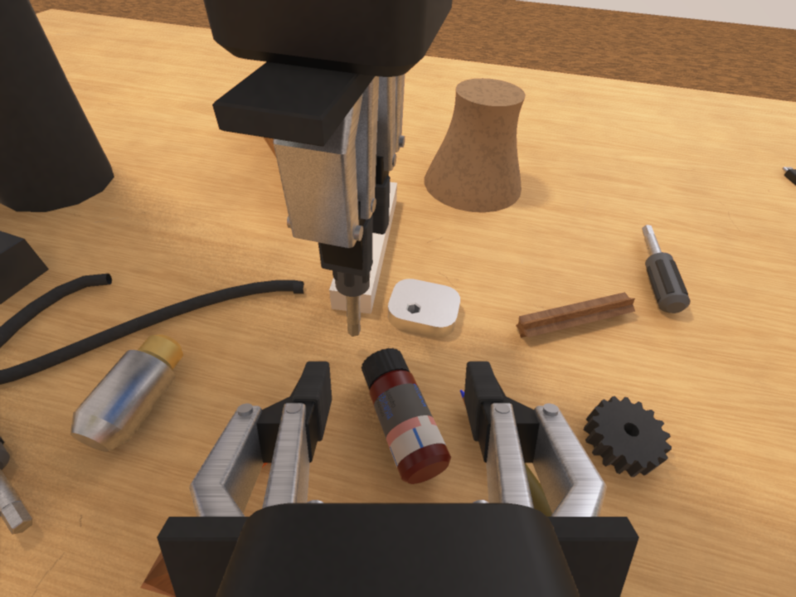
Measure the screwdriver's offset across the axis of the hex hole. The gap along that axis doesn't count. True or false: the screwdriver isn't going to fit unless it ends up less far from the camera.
False
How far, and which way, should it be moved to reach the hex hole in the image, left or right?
31.3 mm right
